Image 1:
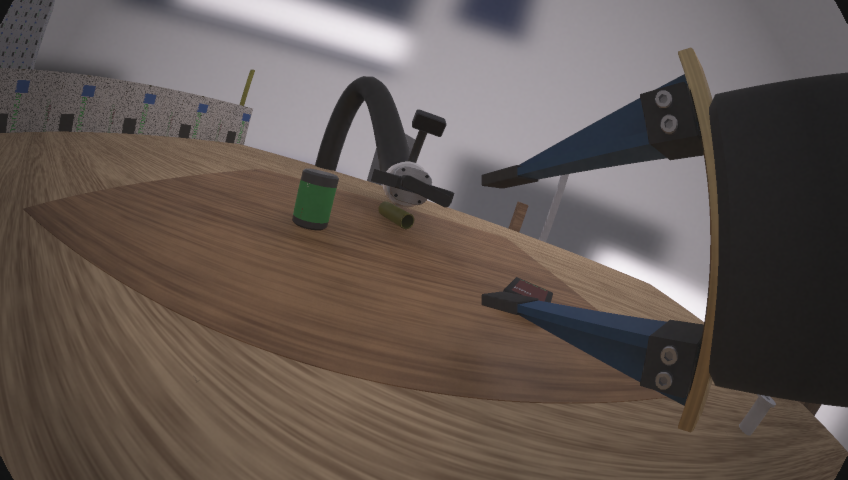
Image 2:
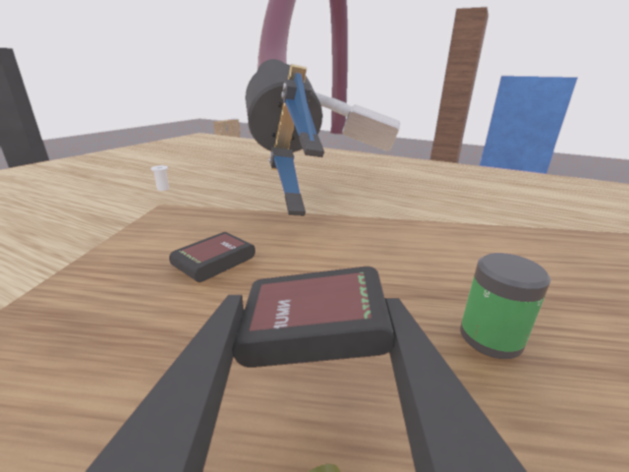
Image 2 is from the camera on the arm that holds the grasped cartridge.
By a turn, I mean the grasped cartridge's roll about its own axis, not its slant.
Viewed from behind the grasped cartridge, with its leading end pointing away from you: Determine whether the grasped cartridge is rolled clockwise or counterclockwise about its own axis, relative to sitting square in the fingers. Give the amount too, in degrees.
counterclockwise, 11°
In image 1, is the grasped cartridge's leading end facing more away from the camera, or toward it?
toward
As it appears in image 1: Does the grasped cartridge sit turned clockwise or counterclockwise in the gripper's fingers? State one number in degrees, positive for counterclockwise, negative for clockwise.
-11
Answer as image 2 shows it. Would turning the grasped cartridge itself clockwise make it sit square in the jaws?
yes
